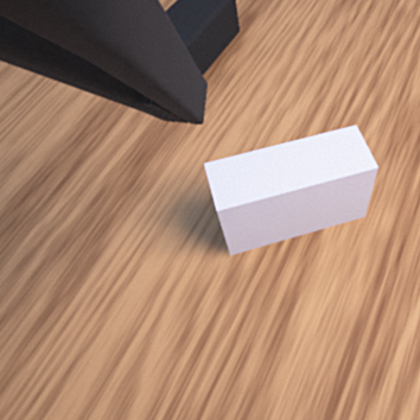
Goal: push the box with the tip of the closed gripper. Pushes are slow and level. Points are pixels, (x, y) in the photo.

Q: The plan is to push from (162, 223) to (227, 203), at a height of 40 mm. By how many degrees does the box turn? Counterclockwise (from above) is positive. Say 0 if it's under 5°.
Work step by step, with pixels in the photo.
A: In the photo, it goes mostly right.
The center of mass is at (291, 192). Projected to the push's height, it's at (291, 183).
The push's line passes through the center of mass.
Pushing right, through the center of mass, slides it with almost no turn.
Answer: 0
